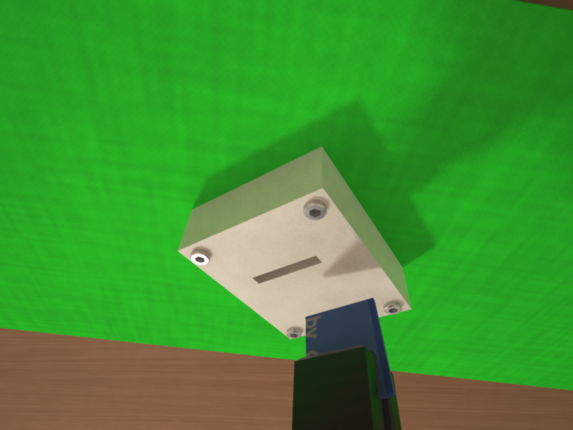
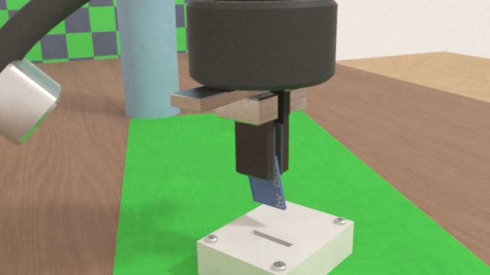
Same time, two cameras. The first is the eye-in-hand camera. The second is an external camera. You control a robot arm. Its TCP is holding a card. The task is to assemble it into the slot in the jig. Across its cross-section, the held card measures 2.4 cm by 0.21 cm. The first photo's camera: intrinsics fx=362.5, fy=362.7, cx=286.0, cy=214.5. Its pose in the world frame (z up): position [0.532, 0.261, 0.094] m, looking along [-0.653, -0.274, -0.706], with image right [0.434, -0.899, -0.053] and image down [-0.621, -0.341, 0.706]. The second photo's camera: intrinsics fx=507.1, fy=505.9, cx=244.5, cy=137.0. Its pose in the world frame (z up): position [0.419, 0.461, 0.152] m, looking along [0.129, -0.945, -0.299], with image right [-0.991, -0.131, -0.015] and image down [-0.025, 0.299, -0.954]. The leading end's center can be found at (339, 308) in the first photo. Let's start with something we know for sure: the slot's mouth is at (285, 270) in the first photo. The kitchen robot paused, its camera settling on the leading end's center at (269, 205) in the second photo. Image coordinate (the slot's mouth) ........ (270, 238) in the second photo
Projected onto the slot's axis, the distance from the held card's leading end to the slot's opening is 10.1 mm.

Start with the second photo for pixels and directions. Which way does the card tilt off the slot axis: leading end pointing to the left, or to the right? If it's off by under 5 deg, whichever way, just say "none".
right

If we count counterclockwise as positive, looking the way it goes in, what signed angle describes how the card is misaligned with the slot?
-7°

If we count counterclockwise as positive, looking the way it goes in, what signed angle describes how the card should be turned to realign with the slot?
7°

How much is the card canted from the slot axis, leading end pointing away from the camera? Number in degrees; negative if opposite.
3

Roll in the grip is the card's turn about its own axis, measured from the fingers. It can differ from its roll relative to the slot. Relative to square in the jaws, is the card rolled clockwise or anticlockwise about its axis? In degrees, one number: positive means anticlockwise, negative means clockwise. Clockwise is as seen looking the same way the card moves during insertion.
-8

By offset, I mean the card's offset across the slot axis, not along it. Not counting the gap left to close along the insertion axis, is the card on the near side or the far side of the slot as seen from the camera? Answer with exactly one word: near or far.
far

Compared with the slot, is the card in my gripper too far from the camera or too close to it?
It's too far from the camera.

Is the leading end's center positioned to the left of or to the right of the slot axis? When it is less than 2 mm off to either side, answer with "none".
none

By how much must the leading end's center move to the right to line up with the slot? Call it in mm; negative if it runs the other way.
1
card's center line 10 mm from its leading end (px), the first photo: (342, 333)
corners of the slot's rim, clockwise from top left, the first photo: (252, 277), (316, 255), (322, 262), (258, 283)
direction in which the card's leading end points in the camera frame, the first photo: [0.03, -0.57, 0.82]
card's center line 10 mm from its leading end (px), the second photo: (266, 189)
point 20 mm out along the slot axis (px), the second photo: (270, 203)
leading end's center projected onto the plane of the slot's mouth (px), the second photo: (269, 221)
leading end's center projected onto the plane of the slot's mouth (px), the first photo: (338, 283)

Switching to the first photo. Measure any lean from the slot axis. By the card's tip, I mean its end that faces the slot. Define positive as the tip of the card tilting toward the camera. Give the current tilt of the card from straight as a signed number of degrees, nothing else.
-10

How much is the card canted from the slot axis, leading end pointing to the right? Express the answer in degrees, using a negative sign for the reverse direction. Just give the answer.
-2
